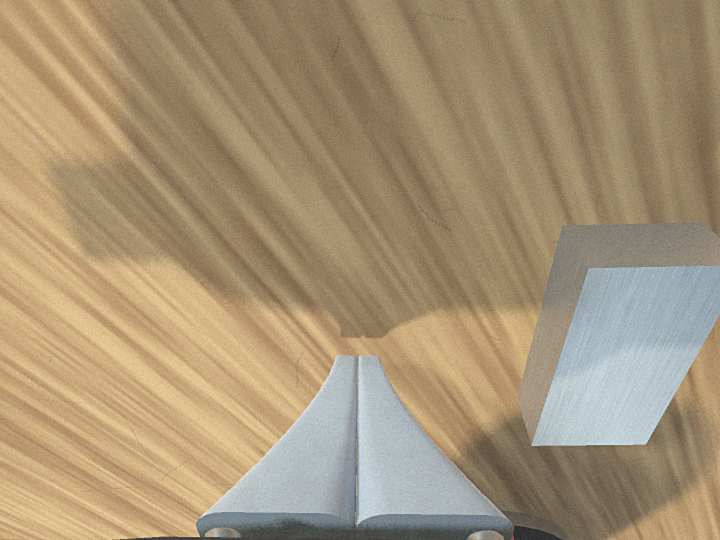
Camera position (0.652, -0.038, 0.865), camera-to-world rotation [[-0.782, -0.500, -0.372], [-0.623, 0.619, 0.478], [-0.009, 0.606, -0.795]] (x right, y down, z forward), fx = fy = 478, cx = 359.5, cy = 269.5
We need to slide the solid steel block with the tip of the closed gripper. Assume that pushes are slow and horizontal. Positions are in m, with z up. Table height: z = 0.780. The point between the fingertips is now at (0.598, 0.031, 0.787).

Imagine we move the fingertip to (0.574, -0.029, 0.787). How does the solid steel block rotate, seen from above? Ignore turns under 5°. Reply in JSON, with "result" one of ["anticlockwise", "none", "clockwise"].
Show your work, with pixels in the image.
The push goes from (358, 362) to (637, 255).
In the image, it goes mostly right.
The center of mass is at (608, 345).
The push's line passes above the center of mass.
Pushing right, above the center of mass, turns it clockwise.
Answer: {"result": "clockwise"}

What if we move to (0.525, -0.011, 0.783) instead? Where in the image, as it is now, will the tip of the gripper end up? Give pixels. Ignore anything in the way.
(678, 387)

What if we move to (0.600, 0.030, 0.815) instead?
(353, 466)

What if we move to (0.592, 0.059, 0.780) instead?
(314, 407)

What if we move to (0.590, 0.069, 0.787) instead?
(297, 443)
